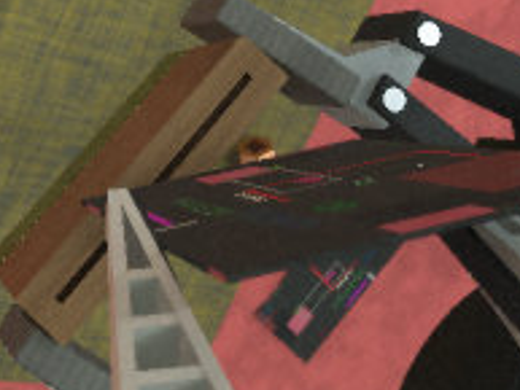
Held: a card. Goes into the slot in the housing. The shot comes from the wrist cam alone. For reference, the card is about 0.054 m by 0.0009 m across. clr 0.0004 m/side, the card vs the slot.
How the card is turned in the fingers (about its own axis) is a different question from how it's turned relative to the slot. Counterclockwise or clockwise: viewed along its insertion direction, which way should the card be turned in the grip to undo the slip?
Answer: It should be turned clockwise in the grip.
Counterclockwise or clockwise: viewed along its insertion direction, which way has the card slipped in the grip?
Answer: It has slipped counterclockwise in the grip.
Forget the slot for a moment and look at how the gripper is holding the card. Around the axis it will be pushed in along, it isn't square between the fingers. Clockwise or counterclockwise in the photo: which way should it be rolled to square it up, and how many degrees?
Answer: clockwise, 8 degrees
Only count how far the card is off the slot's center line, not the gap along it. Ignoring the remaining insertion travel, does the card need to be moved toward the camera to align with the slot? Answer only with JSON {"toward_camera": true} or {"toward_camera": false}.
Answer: {"toward_camera": true}
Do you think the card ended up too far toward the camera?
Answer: No
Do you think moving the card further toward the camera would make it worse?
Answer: No
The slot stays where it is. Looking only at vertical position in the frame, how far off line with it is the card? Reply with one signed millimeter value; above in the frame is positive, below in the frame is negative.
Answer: +4.5 mm
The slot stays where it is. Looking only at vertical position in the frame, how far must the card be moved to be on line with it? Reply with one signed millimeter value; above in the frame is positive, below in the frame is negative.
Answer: -4.5 mm
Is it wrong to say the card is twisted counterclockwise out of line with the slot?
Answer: Yes
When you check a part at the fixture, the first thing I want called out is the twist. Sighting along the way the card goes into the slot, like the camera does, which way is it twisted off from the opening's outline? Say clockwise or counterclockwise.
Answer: clockwise
